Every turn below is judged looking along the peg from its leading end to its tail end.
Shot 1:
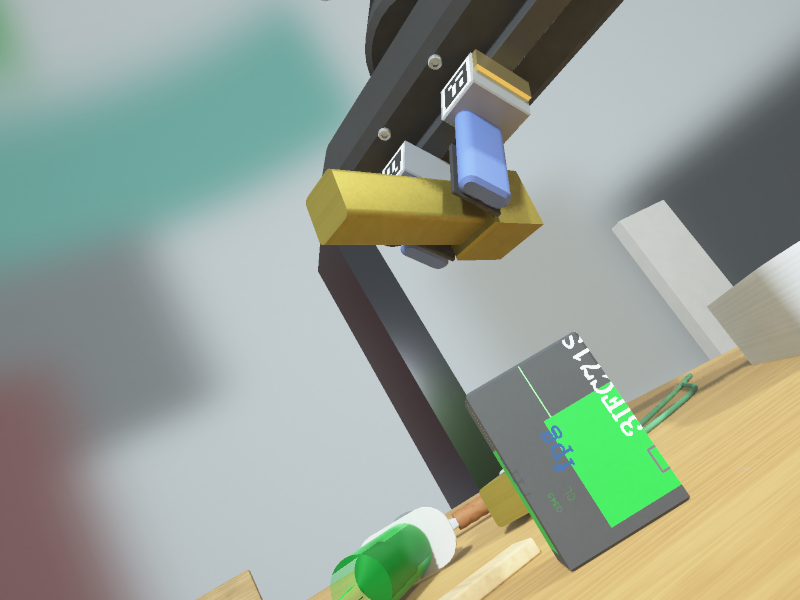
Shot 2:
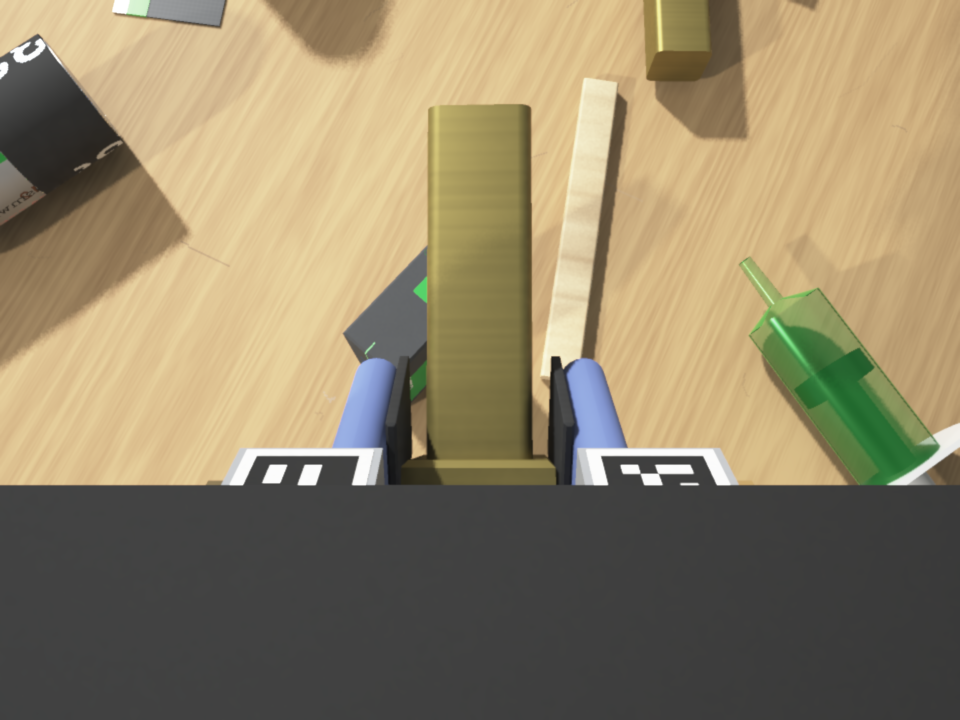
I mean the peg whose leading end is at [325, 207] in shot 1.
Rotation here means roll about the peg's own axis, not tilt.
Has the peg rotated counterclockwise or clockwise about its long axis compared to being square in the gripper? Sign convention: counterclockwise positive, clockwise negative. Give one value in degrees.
-3

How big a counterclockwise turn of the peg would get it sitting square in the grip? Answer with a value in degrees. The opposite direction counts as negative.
3
